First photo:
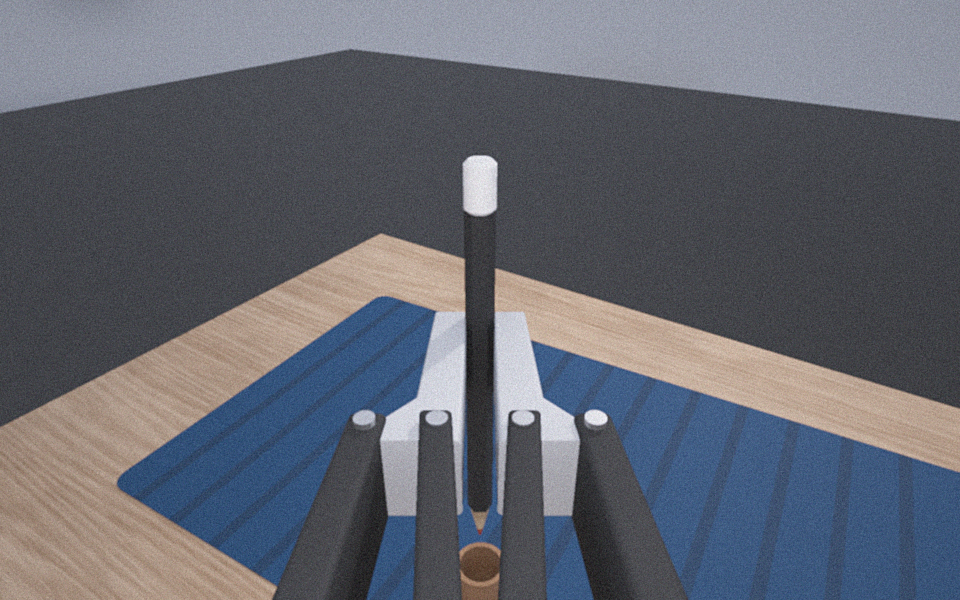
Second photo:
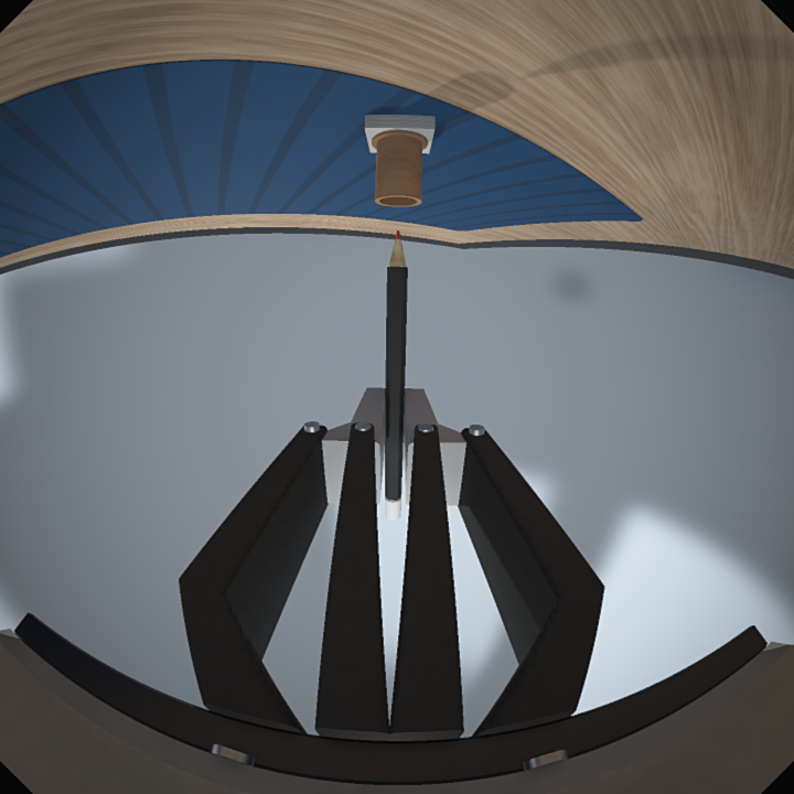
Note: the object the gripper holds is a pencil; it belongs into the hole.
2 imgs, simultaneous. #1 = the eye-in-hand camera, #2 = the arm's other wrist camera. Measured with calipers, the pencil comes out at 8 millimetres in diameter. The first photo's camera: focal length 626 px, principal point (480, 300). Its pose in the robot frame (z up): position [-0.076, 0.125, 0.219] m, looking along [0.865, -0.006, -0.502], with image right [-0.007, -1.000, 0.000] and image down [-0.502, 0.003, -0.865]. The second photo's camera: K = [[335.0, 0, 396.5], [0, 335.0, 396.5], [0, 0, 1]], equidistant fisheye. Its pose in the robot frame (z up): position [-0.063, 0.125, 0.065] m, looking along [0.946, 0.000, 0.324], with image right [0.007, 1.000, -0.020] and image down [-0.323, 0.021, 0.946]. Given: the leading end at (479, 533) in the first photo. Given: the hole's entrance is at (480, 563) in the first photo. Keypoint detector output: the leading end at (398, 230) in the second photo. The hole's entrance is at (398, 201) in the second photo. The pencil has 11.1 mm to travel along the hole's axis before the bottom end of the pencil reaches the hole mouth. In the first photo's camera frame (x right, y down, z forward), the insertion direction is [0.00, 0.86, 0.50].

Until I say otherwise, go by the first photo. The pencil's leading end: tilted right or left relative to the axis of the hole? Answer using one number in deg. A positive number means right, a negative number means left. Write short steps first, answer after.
Leading end at (479, 533)
50 mm back along its center line: (479, 420)
If it were straight, that would be at (479, 420)
The difference has a component of 0.0 px right
At about 3.34 px/mm, that's 0.0 / 3.34 = 0.0 mm
Its rear end leans asin(0.0 / 50) = 0° that way
Final answer: 0
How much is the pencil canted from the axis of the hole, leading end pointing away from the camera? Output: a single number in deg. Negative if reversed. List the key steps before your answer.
Leading end at (479, 533)
50 mm back along its center line: (479, 420)
If it were straight, that would be at (479, 420)
The difference has a component of 0.0 px closer to the camera
At about 2.23 px/mm, that's 0.0 / 2.23 = 0.0 mm
Its rear end leans asin(0.0 / 50) = 0° that way
Final answer: 0
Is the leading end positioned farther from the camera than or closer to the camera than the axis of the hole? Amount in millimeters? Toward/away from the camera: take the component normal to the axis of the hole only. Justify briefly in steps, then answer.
The first photo: leading end at (479, 533), hole at (480, 563)
The second photo: leading end at (398, 230), hole at (398, 201)
Let g be the gap along the axis, d the offset away from the first photo's camera, and s the offset to the right in the first photo
s ≈ -0.2 mm
In the first photo it looks 9.3 mm out along the axis: 0.6 g + 0.8 d = 9.3
In the second photo it looks 11.6 mm out along the axis: 0.97 g + 0.25 d = 11.6
Solving: g = 11.1 mm, d = 3.3 mm
Final answer: farther, 3.3 mm
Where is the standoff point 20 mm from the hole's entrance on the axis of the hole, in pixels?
(480, 523)
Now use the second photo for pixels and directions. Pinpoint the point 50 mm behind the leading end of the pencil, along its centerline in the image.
(395, 356)
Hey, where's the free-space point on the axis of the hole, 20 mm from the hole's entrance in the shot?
(397, 252)
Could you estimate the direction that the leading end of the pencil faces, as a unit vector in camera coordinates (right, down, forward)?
[0.02, -0.95, -0.32]
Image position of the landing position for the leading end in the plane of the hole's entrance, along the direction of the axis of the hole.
(398, 203)
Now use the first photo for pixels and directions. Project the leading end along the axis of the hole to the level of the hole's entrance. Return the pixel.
(479, 555)
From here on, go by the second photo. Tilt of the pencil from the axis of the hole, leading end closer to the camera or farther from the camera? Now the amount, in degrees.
0 degrees
